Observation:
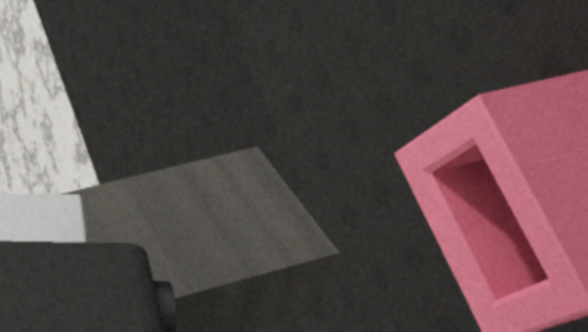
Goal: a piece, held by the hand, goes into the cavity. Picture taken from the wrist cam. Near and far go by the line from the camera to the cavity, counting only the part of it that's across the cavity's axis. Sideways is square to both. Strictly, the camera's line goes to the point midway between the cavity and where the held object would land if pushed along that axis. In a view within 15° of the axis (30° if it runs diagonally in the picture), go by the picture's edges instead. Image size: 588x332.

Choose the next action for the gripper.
Swing the piece's rear end 2° to the near side, pivoting on its tip. Turn it 26° clockwise, as seen from its rear end. Shift the piece 5.2 mm toward the bottom of the picture and 5.7 mm to the far side. Then push it straight in.
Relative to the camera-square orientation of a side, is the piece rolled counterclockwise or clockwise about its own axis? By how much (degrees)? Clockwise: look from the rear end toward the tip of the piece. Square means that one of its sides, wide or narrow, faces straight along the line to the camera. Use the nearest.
Counterclockwise, 36°
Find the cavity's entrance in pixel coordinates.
(481, 223)
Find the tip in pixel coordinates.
(288, 226)
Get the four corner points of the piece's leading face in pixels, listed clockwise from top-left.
(257, 146), (339, 252), (321, 310), (244, 203)
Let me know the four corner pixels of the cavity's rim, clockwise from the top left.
(426, 173), (472, 144), (544, 280), (491, 301)
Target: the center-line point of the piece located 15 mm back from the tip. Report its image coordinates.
(166, 258)
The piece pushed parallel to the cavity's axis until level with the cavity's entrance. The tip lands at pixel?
(496, 173)
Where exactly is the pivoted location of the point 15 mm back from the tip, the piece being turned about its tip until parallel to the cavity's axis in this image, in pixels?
(168, 256)
